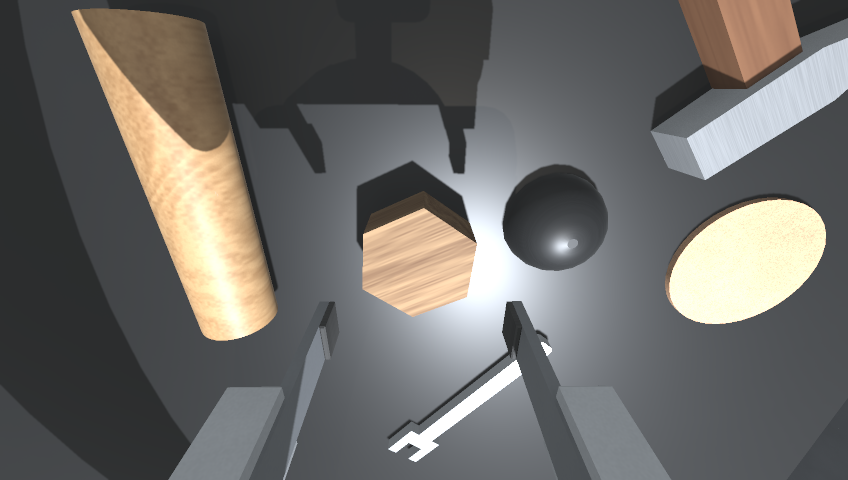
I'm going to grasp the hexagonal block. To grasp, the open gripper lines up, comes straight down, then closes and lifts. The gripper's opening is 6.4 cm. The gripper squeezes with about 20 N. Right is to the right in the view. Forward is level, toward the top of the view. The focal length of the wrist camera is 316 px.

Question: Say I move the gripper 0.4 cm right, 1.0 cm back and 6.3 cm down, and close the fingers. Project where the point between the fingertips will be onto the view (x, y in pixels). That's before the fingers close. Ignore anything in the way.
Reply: (427, 258)

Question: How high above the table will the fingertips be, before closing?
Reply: 1.0 cm

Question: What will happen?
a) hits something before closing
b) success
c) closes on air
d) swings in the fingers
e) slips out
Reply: a
